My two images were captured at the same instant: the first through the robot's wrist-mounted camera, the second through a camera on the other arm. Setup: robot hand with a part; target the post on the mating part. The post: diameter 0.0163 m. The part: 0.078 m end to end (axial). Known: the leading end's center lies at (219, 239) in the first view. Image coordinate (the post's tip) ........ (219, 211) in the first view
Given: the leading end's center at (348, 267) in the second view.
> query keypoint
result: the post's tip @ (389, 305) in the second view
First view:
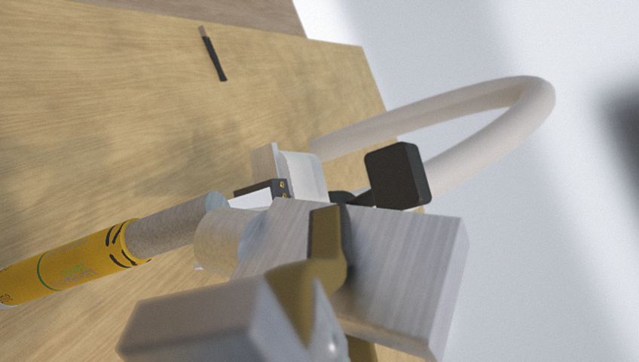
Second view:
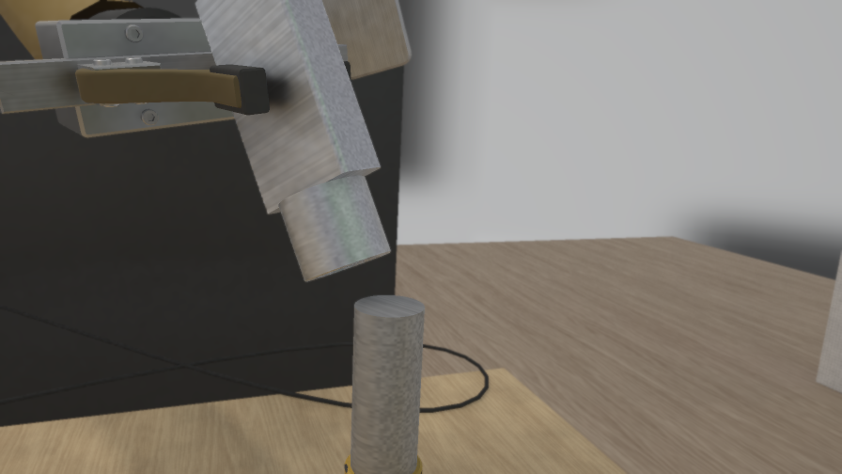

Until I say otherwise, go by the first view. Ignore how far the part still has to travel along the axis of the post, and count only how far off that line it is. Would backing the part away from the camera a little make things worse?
No
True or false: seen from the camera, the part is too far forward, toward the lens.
True
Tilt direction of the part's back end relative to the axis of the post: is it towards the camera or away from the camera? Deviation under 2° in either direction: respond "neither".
towards
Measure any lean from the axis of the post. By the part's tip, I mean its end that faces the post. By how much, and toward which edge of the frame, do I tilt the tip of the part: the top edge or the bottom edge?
20.0° toward the bottom edge
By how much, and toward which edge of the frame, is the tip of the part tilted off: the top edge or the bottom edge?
20.0° toward the top edge
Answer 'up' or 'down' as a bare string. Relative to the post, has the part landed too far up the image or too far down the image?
down
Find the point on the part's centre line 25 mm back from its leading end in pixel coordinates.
(276, 250)
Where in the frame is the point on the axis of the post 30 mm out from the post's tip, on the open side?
(288, 186)
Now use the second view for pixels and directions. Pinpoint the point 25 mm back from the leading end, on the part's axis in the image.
(315, 172)
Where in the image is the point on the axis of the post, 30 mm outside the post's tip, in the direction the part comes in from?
(394, 175)
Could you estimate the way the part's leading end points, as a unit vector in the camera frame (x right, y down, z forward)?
[0.33, 0.94, -0.03]
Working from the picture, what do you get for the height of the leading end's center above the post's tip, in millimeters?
6
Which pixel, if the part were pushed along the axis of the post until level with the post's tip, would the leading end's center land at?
(348, 288)
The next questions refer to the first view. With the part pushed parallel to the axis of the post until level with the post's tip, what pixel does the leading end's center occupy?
(206, 243)
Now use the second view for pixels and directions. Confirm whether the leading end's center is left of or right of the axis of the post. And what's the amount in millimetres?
10 mm left
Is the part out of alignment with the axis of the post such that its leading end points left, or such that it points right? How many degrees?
20.9° right
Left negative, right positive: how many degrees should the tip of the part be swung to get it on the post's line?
-20.9°
